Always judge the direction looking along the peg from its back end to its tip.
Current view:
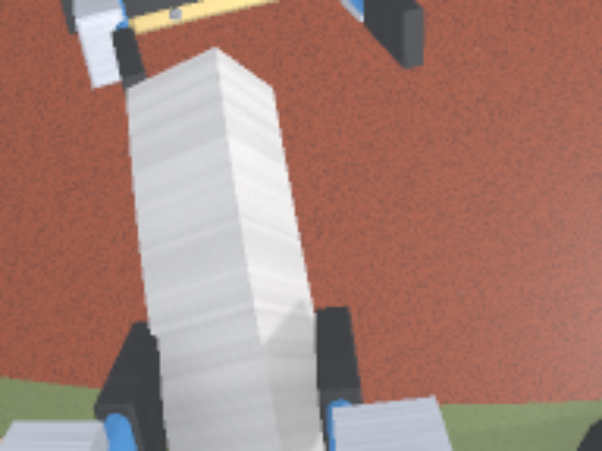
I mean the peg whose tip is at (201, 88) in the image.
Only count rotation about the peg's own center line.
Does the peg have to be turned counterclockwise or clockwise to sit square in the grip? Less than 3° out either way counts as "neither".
Clockwise

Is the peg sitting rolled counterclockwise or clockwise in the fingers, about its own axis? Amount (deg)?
Counterclockwise, 24°
